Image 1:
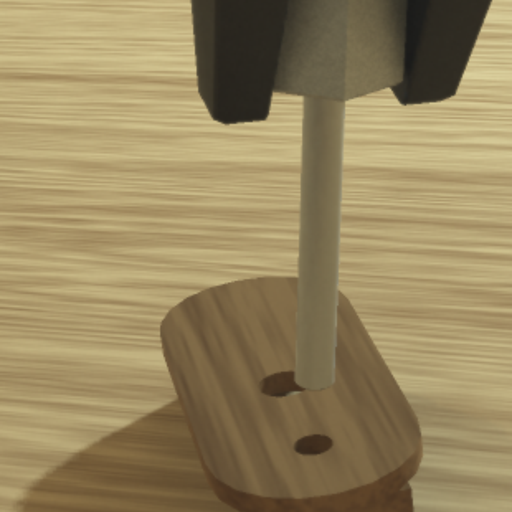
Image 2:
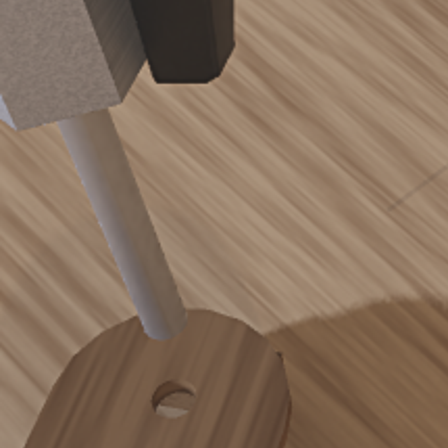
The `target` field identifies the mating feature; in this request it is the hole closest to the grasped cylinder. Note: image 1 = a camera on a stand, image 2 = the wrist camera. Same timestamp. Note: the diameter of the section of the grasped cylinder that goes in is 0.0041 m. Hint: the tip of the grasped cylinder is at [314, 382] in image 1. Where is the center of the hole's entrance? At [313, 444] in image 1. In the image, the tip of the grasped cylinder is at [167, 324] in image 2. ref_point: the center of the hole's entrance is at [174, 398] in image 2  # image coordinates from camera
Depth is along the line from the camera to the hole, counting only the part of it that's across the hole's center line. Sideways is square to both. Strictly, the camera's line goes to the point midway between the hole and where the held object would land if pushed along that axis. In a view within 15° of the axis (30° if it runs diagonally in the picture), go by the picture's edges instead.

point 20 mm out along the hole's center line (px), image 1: [293, 275]
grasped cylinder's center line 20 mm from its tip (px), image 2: [110, 184]
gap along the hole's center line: 9 mm
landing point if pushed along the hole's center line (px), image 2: [180, 372]
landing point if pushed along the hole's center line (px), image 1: [323, 457]
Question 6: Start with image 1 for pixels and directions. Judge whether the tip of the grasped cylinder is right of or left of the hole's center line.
right
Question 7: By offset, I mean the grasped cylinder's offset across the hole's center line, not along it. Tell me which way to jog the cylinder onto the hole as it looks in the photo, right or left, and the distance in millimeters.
Left, 1 millimeter
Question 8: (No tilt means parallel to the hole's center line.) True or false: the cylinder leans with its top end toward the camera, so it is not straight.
True
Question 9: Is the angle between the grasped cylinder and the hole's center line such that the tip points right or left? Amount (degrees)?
7 degrees left
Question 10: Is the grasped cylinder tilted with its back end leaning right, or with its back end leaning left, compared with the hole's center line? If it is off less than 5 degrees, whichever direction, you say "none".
right
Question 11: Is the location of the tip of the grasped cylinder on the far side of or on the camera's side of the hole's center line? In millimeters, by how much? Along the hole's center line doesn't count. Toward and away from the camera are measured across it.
3 mm to the camera's side
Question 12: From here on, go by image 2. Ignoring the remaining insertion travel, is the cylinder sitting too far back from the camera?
Yes.
